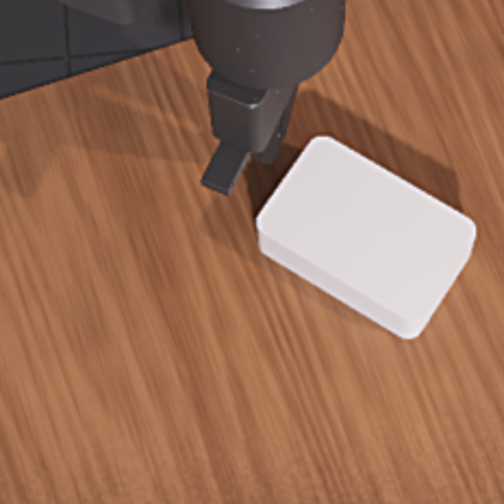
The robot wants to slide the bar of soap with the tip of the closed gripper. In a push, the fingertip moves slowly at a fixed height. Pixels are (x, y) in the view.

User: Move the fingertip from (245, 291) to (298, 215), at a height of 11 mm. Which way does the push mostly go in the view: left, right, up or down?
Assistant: up

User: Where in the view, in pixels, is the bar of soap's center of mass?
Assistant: (365, 236)

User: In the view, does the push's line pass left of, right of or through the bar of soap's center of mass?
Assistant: Left of it

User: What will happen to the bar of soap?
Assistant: It slides, and turns clockwise by about 30° (seen from above).
